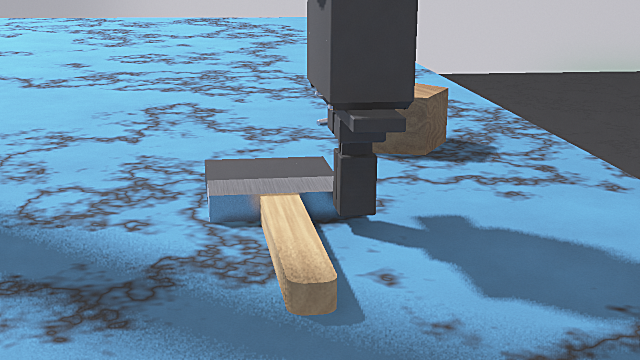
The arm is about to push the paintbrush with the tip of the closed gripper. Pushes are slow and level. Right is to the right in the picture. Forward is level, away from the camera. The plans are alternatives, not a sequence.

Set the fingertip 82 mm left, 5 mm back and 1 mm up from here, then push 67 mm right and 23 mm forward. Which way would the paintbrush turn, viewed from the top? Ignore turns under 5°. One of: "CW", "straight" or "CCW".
straight

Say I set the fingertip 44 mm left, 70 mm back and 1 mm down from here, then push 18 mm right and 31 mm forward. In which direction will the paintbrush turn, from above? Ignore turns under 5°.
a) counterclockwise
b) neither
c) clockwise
a
